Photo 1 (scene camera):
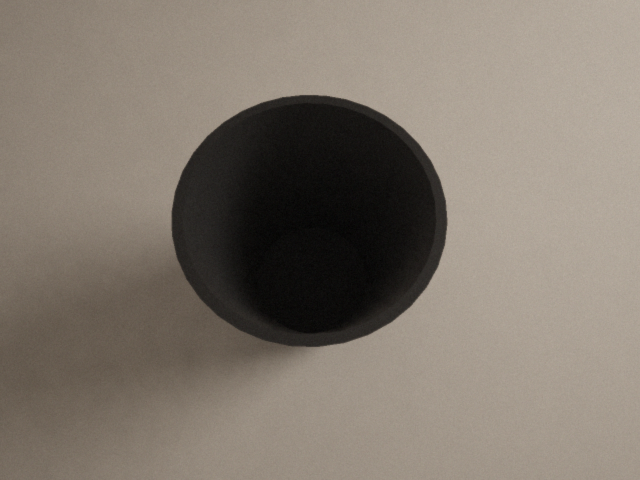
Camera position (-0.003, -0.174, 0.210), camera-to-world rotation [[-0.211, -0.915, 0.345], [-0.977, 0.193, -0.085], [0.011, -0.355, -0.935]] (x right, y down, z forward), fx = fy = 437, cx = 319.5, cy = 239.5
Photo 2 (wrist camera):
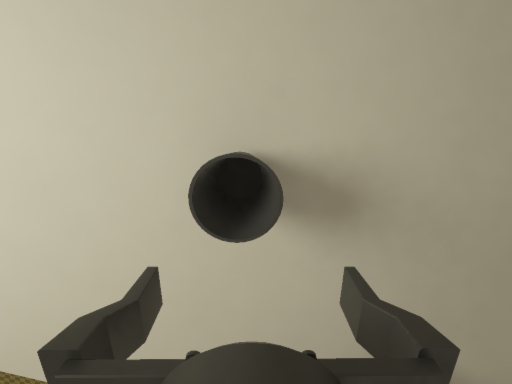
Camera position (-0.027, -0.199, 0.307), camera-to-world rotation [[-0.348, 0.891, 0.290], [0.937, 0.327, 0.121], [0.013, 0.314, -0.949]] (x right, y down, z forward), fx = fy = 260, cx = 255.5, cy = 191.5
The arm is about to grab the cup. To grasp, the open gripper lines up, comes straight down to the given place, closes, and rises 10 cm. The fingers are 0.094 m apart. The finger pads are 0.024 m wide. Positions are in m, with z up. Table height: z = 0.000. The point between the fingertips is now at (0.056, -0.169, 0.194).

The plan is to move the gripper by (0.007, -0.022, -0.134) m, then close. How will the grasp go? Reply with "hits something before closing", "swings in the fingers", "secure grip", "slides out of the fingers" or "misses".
hits something before closing

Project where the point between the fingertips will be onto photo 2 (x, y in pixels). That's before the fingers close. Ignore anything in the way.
(229, 197)

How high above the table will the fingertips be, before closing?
0.060 m

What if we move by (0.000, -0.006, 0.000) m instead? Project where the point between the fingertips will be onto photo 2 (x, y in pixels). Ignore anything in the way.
(241, 282)

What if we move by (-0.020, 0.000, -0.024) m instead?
(263, 232)

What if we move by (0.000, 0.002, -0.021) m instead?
(255, 264)

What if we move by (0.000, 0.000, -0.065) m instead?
(251, 229)

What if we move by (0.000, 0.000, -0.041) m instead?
(251, 245)

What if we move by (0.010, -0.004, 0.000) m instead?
(237, 298)

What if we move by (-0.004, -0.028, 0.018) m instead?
(195, 288)

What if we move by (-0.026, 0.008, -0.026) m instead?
(280, 226)
